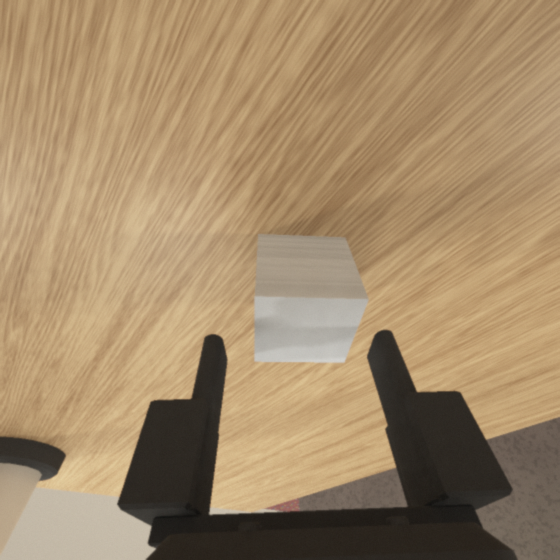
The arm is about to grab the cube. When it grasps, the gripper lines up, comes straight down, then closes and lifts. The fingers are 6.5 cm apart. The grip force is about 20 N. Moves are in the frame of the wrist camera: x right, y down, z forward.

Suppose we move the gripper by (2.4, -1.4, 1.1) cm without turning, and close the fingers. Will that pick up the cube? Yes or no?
No

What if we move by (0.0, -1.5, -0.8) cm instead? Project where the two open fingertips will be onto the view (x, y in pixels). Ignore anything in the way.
(222, 318) and (376, 315)

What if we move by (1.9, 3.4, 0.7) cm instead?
(269, 417) and (405, 412)
